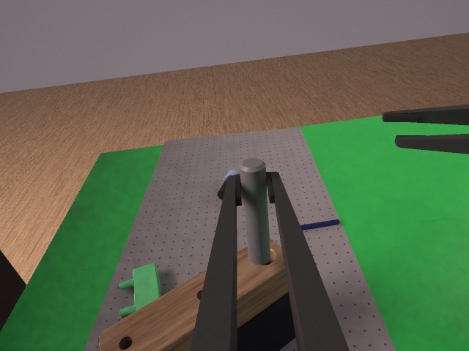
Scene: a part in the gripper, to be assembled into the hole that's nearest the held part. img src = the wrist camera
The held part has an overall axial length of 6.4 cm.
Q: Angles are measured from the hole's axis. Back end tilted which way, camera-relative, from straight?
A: Away from the camera.

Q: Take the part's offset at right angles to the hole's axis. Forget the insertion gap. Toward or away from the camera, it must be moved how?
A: Away from the camera

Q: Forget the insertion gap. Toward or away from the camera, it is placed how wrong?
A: Too much toward the camera

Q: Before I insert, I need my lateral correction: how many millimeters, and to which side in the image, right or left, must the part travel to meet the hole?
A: 2.9 mm, right

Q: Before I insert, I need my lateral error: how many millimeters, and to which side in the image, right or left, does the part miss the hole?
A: 2.9 mm, left

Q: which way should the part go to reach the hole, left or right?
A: right
